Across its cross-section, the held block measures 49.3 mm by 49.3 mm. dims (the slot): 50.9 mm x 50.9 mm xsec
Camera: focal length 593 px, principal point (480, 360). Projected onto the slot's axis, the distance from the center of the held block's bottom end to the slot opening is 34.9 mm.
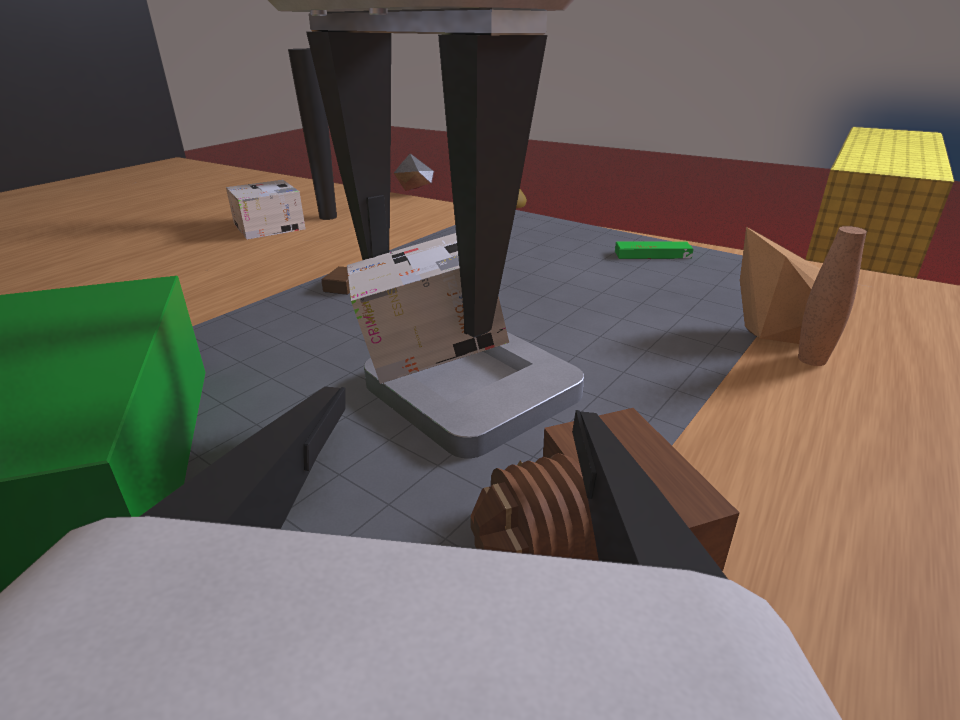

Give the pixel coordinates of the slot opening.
(459, 361)
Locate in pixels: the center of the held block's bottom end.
(434, 339)
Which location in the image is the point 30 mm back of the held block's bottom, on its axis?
(414, 268)
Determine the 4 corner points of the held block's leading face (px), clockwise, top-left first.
(371, 336), (479, 302), (509, 342), (380, 384)
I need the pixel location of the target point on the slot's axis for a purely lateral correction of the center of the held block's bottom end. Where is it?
(457, 296)
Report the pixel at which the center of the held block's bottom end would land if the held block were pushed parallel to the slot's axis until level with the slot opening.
(438, 410)
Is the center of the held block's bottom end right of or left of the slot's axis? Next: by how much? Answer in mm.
left, 10.5 mm
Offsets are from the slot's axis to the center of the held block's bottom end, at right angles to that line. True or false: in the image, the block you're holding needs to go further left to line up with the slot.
False
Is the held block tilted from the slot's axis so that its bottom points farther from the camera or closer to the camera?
closer
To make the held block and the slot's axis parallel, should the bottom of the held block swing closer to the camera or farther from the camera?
farther
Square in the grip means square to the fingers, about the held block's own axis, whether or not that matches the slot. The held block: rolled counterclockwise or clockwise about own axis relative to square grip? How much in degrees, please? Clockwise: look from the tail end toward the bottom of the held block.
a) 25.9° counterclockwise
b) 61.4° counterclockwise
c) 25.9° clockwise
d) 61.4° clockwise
c
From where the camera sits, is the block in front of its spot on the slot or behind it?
in front
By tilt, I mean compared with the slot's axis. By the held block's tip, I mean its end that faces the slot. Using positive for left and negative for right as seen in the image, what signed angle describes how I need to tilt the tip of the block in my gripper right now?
12.4°
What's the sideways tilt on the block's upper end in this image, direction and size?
Left, 12.4°
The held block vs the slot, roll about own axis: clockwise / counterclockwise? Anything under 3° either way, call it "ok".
clockwise
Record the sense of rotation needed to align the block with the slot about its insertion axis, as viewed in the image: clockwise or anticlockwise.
anticlockwise
